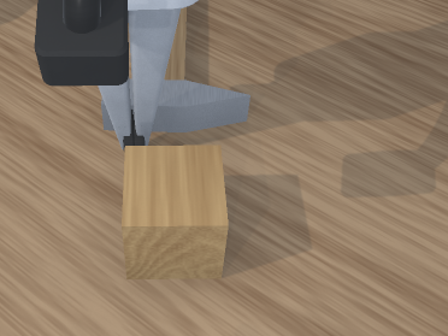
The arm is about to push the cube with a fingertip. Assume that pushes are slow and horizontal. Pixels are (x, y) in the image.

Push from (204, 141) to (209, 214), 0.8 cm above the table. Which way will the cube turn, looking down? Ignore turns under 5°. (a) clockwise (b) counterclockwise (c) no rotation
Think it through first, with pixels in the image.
In the image, it goes mostly down.
The center of mass is at (173, 212). Projected to the push's height, it's at (173, 231).
The push's line passes right of the center of mass.
Pushing down, right of the center of mass, turns it clockwise.
Answer: a
